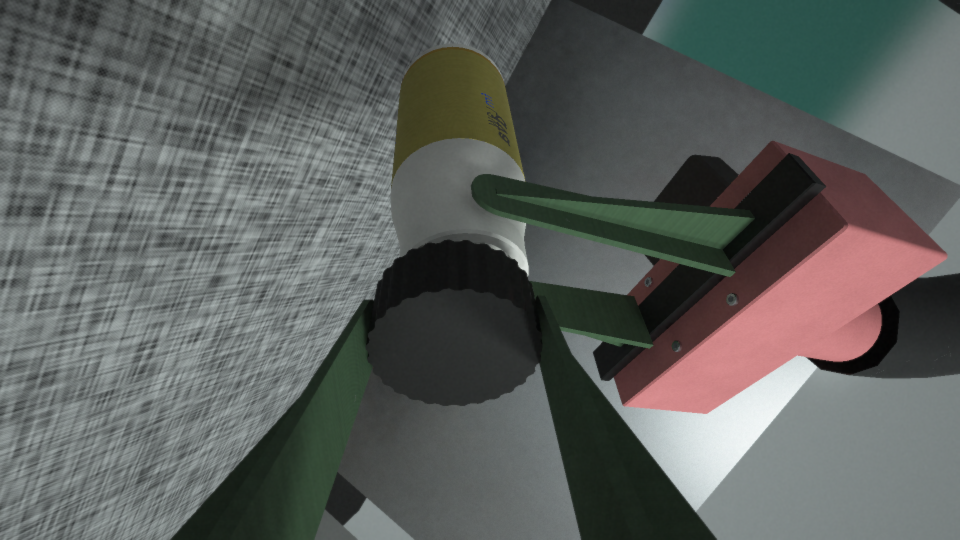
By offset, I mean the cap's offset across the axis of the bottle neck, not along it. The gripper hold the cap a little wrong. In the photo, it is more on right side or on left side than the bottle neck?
Left side
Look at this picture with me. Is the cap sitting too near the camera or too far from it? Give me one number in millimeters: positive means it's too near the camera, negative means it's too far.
+5.4 mm
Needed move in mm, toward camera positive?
-5.4 mm
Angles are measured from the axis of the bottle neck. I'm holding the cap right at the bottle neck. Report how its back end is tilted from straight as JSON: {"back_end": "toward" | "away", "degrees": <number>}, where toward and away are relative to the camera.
{"back_end": "toward", "degrees": 8}
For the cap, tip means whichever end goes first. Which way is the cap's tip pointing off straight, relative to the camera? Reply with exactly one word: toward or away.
away
